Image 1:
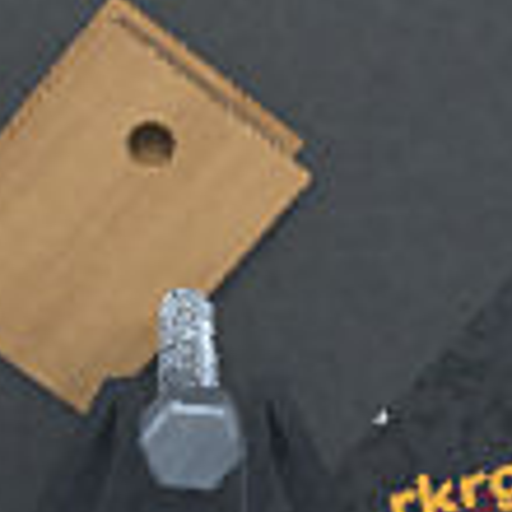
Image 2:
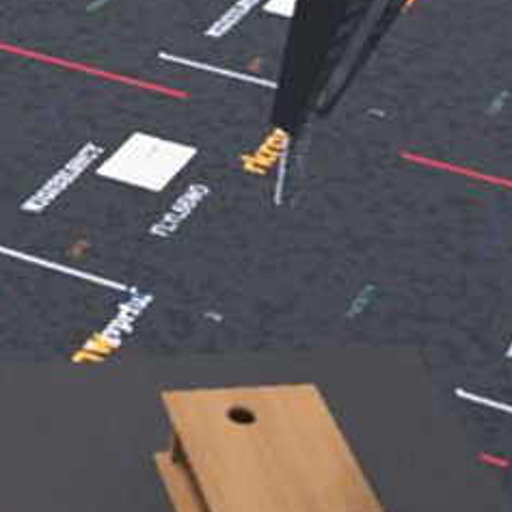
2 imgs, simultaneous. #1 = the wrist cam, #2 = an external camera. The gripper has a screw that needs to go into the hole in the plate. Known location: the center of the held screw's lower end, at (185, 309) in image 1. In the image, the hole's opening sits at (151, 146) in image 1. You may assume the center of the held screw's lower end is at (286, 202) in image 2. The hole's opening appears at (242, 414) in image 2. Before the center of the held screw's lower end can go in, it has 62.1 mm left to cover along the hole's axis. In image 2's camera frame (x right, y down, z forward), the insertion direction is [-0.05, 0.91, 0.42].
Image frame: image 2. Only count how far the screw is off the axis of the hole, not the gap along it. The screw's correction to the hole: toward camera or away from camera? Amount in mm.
Toward camera, 5 mm.

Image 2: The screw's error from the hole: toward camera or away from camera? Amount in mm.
Away from camera, 5 mm.

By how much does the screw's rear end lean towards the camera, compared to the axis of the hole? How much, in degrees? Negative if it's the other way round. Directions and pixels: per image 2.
-1
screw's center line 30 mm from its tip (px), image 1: (191, 433)
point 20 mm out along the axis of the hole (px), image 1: (146, 186)
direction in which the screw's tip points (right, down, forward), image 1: [-0.04, -0.14, 0.99]
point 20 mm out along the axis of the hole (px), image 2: (250, 350)
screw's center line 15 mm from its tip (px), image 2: (294, 149)
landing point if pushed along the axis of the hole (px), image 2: (259, 406)
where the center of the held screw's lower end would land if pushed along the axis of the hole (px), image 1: (190, 153)
